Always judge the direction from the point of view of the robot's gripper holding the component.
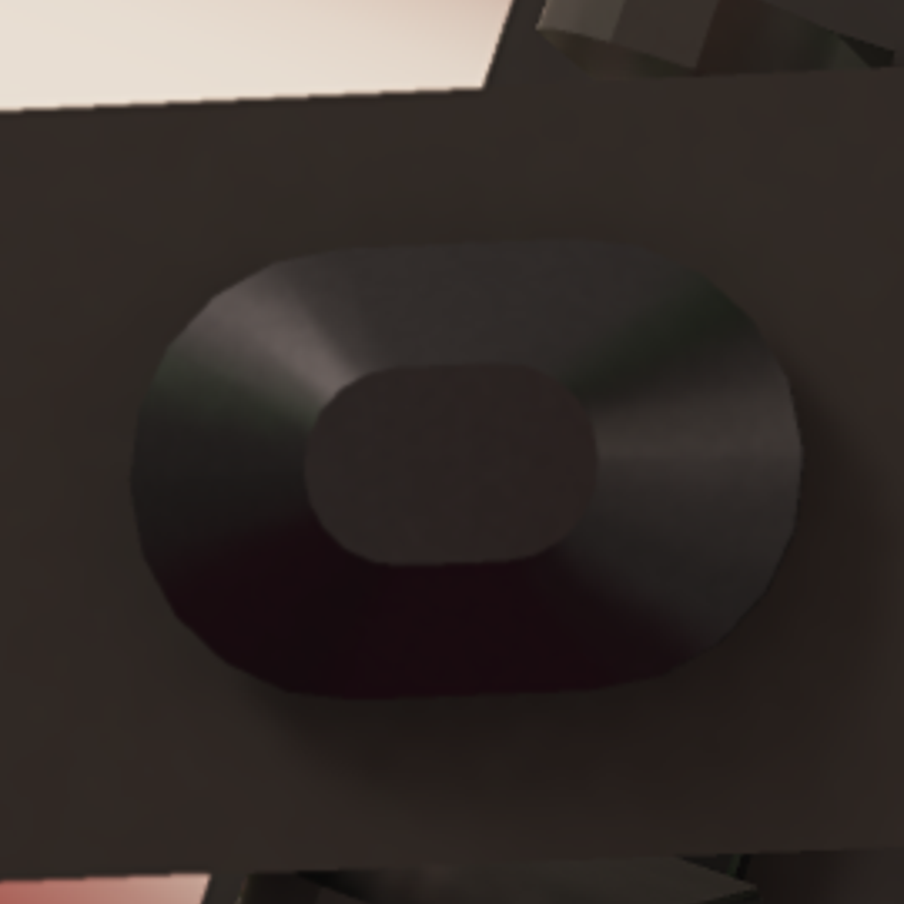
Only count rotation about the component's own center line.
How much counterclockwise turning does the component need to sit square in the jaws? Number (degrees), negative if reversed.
21
